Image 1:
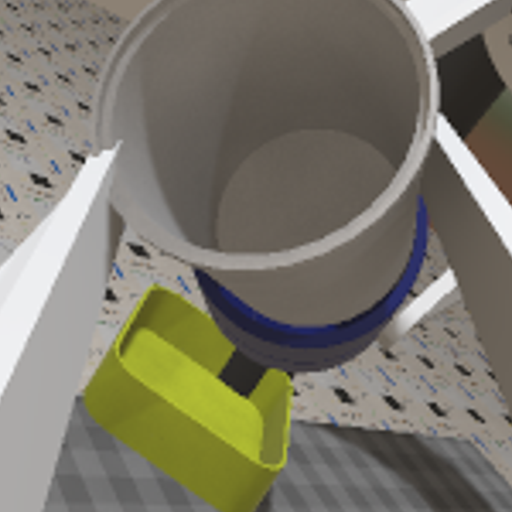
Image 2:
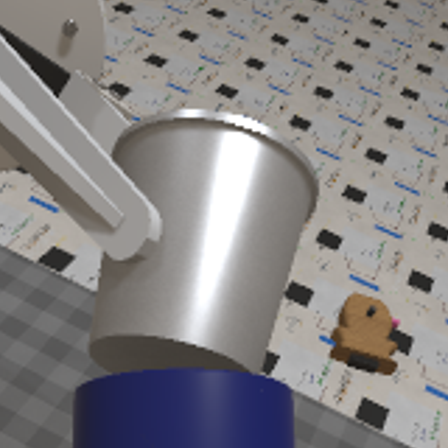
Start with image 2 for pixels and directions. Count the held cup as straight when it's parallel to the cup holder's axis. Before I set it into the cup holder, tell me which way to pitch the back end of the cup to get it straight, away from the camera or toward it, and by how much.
Toward the camera by 5°
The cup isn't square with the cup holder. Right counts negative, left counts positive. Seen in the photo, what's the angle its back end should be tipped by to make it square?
12°
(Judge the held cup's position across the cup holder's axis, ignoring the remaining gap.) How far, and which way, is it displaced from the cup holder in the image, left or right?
2 mm left
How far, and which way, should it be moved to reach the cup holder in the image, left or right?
2 mm right
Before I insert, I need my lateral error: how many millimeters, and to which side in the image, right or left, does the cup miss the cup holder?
2 mm, left
